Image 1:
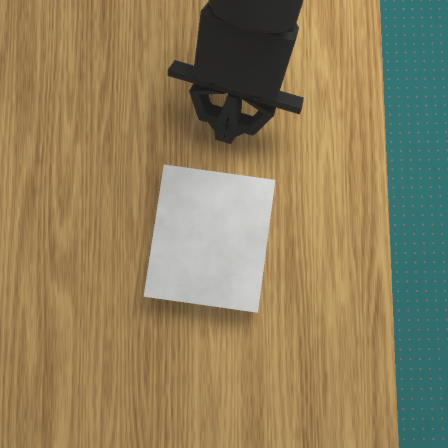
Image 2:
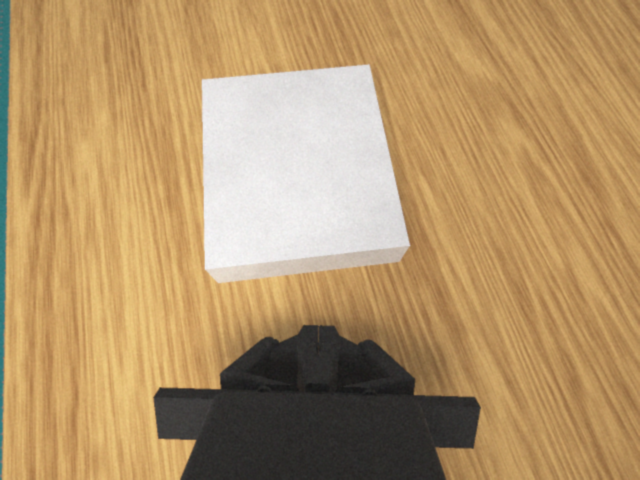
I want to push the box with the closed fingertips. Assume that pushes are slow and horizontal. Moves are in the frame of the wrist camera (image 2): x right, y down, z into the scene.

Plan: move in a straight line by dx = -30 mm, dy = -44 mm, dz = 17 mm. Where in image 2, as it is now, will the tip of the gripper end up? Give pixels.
(259, 244)

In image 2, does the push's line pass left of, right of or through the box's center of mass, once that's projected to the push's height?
Left of it

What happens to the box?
It slides, and turns clockwise by about 15° (seen from above).
